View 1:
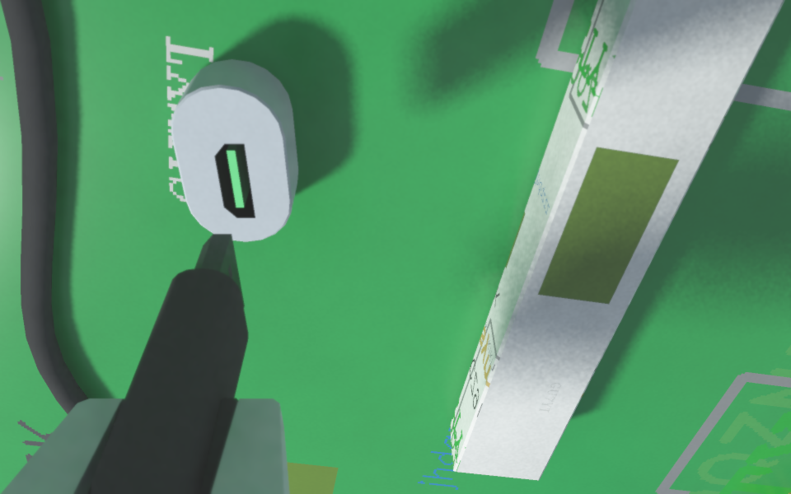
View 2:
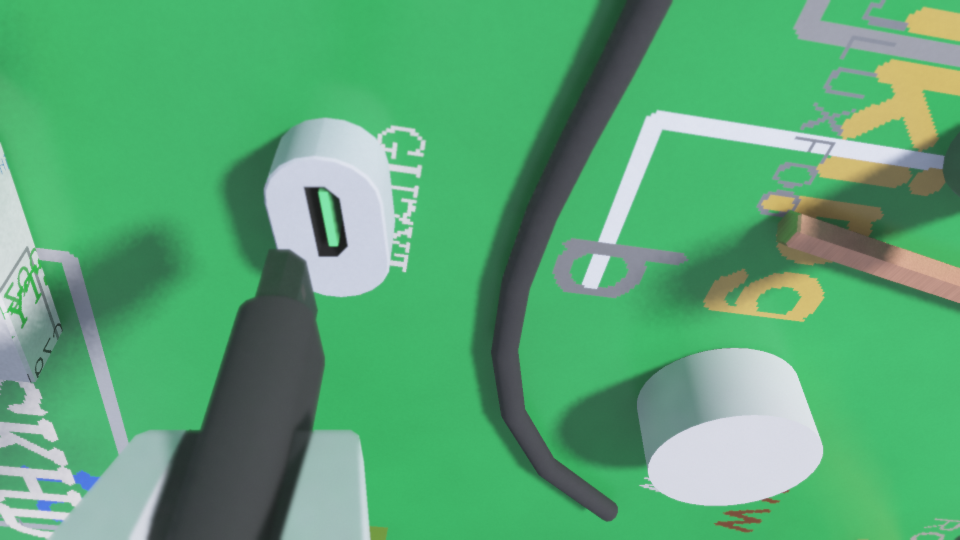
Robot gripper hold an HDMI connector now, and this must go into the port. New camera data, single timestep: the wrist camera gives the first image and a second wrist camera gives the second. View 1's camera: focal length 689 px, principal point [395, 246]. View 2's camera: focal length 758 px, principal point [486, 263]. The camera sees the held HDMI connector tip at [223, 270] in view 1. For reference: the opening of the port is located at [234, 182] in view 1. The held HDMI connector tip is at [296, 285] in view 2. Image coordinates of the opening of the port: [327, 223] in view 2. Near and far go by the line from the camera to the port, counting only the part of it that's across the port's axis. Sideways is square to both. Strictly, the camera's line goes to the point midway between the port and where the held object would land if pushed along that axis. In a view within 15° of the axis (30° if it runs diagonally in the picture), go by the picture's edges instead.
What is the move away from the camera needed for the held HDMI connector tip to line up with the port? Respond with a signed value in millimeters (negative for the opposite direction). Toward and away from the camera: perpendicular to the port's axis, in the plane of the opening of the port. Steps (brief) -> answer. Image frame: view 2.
View 2: tip at [296, 285], port at [327, 223]
View 1: tip at [223, 270], port at [234, 182]
Let g be the gap along the axis, d the offset away from view 2's camera, and s the offset to the right in view 2
s ≈ -2.3 mm
In view 2 it looks 9.2 mm out along the axis: 0.68 g + 0.73 d + 0.01 s = 9.2
In view 1 it looks 13.0 mm out along the axis: 0.57 g - 0.82 d + 0.08 s = 13.0
Solving: g = 17.7 mm, d = -3.8 mm
Final answer: 3.8

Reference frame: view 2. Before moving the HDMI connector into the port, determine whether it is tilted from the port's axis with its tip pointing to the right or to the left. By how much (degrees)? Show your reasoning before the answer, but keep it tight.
Tip at [296, 285]
30 mm back along its center line: [246, 485]
If it were straight, that would be at [246, 485]
The difference has a component of 0.0 px to the right
At about 9.54 px/mm, that's 0.0 / 9.54 = 0.0 mm
Its back end leans asin(0.0 / 30) = 0° that way
Final answer: 0°

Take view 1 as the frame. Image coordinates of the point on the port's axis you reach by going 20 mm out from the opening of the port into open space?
[209, 256]

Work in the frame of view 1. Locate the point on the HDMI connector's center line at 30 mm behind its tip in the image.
[172, 434]

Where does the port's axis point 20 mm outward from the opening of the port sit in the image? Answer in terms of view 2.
[306, 319]

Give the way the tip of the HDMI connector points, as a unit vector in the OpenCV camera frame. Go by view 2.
[0.00, -0.70, 0.71]

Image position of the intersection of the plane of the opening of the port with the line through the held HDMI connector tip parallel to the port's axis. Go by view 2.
[316, 201]

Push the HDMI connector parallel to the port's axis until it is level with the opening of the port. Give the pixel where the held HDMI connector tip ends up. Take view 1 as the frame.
[244, 204]
